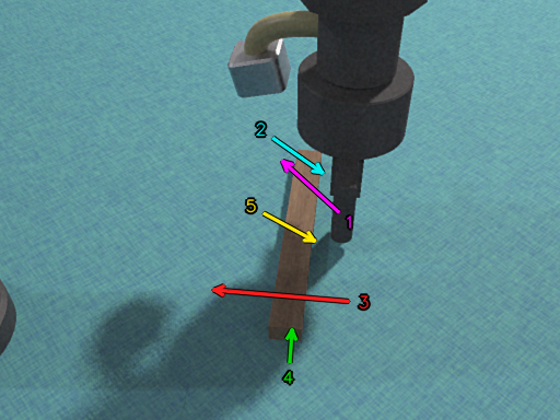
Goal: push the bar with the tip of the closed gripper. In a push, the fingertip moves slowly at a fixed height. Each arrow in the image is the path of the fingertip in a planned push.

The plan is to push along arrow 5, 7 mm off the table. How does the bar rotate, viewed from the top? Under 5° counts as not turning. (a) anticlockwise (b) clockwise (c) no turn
c

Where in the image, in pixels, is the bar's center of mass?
(299, 232)

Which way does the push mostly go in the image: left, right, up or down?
right

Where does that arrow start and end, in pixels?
From (264, 213) to (314, 240)
